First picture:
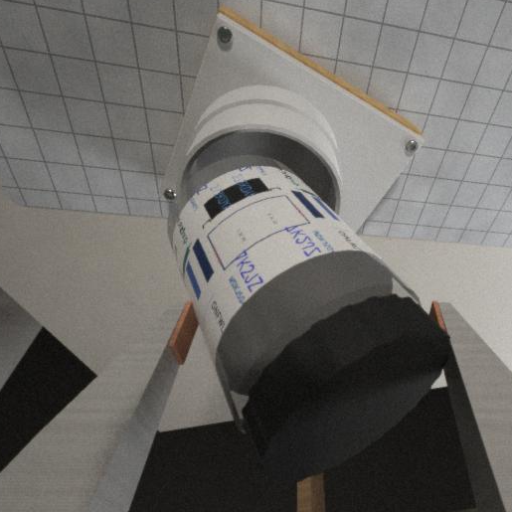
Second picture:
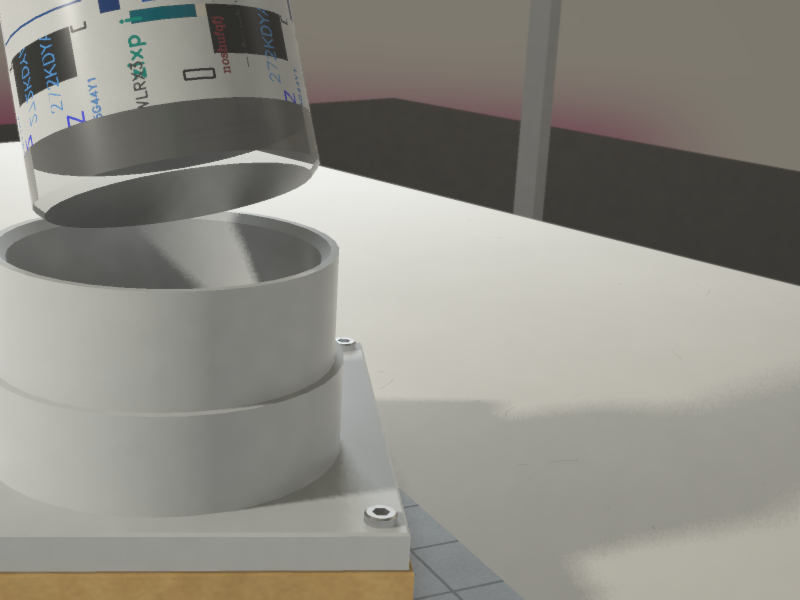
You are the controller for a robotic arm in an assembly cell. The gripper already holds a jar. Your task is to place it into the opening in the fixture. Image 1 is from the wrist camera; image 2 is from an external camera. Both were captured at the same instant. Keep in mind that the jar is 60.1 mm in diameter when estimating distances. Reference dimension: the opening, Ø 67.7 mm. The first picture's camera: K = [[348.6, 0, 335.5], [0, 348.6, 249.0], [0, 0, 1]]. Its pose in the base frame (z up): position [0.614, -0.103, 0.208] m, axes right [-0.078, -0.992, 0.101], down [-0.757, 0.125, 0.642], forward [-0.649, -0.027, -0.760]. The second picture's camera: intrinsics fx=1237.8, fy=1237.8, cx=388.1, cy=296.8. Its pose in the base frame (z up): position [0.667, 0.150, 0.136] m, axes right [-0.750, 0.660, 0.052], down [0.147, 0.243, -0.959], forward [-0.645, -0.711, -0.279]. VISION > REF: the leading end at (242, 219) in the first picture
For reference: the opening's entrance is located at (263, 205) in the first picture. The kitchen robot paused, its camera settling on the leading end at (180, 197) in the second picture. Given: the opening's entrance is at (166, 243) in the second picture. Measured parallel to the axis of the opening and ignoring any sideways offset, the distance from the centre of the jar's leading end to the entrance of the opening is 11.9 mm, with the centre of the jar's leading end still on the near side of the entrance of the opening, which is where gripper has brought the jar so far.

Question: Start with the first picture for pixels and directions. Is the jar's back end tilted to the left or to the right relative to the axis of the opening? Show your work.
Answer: Leading end at (242, 219)
50 mm back along its center line: (291, 295)
If it were straight, that would be at (226, 309)
The difference has a component of 63.1 px to the right
At about 3.08 px/mm, that's 63.1 / 3.08 = 20.5 mm
Its back end leans asin(20.5 / 50) = 24° that way, so its leading end points to the left
Answer: Right

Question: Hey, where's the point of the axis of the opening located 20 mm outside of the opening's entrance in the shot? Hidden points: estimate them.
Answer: (260, 231)

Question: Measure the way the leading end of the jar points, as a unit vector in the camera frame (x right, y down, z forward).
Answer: [-0.51, -0.57, 0.65]

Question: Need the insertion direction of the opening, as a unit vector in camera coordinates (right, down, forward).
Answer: [-0.10, -0.64, 0.76]

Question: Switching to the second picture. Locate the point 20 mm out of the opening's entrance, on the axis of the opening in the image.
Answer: (167, 152)

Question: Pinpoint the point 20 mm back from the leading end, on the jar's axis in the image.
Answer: (164, 105)

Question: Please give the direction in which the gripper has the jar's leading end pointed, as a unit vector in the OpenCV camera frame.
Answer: [0.19, 0.98, -0.08]

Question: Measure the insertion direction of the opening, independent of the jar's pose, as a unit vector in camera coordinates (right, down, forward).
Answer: [-0.05, 0.96, 0.28]

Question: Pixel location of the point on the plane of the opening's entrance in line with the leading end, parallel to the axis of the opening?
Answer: (180, 252)

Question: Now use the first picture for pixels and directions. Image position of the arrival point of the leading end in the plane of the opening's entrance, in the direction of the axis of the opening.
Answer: (245, 204)

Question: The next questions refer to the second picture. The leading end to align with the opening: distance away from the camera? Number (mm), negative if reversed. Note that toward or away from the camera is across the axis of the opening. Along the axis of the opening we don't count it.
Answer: 7.7
